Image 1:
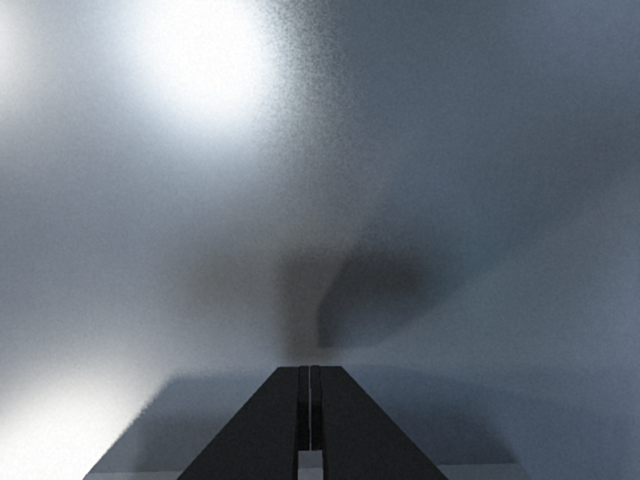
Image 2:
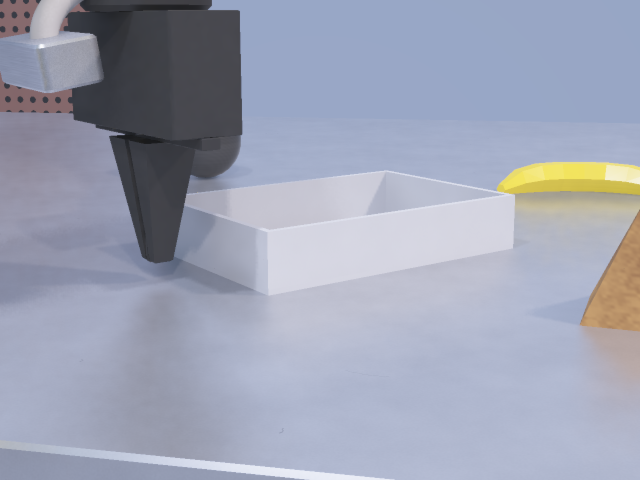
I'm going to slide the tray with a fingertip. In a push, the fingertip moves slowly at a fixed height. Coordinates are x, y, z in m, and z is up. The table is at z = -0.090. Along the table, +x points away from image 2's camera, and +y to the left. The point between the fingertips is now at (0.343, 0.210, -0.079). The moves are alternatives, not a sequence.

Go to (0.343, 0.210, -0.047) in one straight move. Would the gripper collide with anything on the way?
No

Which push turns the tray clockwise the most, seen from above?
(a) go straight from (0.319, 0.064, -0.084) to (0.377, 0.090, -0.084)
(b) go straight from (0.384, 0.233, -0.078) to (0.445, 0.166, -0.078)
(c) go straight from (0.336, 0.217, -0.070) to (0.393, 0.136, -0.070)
(b)

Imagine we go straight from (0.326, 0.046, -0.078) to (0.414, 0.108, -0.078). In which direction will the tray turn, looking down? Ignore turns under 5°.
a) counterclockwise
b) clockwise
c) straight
c

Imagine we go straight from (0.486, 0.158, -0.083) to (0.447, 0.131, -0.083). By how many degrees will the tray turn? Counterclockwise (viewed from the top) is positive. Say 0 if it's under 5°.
0

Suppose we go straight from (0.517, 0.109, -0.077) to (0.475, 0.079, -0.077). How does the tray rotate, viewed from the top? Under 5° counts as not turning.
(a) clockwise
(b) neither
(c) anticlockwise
a

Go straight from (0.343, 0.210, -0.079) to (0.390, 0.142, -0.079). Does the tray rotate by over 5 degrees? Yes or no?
No

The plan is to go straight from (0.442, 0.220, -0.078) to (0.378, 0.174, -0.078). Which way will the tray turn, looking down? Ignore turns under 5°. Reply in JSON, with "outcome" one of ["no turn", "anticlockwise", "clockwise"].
{"outcome": "anticlockwise"}

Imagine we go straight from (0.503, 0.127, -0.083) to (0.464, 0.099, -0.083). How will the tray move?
It slides, and turns clockwise by about 10° (seen from above).

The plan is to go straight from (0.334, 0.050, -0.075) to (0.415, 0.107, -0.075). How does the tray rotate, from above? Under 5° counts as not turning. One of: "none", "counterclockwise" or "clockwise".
none
